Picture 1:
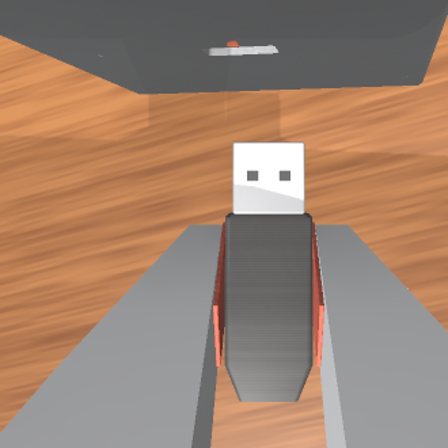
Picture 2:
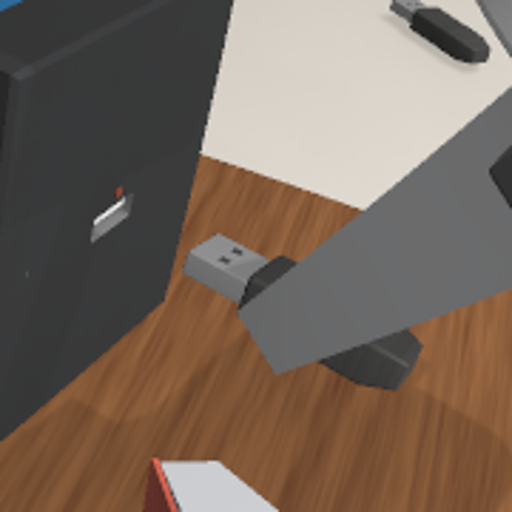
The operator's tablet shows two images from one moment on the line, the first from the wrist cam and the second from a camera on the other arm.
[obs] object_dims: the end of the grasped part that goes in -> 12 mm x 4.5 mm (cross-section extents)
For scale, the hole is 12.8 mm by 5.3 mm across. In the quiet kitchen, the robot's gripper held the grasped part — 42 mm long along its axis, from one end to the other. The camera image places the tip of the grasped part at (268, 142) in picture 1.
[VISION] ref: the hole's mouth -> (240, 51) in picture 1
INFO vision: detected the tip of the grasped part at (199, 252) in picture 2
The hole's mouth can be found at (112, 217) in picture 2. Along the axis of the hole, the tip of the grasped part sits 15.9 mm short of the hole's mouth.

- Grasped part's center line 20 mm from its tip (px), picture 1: (268, 260)
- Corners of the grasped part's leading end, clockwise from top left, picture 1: (233, 141), (304, 141), (303, 143), (234, 143)
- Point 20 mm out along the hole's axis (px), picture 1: (240, 166)
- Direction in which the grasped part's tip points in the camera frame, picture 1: [0.00, -1.00, 0.09]
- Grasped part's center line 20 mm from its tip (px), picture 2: (297, 305)
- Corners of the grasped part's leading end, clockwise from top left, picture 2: (188, 250), (218, 232), (210, 254), (180, 273)
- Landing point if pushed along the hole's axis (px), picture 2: (125, 213)
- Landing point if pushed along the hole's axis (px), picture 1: (268, 51)
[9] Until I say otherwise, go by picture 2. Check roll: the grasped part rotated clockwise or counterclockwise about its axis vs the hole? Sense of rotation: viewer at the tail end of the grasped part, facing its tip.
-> Clockwise
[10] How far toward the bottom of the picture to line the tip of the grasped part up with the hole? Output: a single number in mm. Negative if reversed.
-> 1.7
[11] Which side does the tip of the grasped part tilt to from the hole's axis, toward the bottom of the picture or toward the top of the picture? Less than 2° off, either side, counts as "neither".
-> neither
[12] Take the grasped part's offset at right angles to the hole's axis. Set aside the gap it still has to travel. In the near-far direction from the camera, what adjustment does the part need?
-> Move it nearer the camera.
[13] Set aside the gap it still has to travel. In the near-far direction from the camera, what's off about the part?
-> It's too far from the camera.
